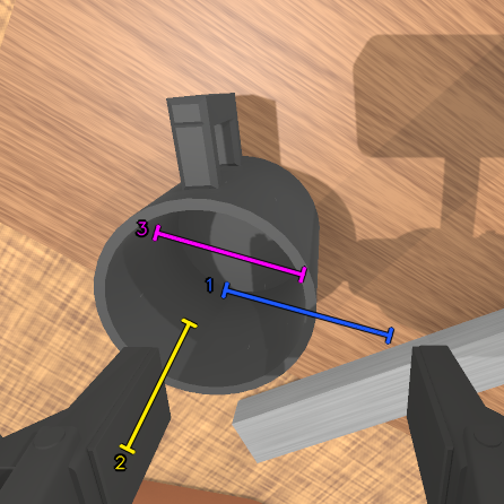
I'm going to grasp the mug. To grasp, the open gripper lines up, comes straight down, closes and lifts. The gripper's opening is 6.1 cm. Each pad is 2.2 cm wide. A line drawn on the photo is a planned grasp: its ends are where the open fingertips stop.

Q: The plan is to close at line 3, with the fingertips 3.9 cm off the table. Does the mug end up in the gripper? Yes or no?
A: No
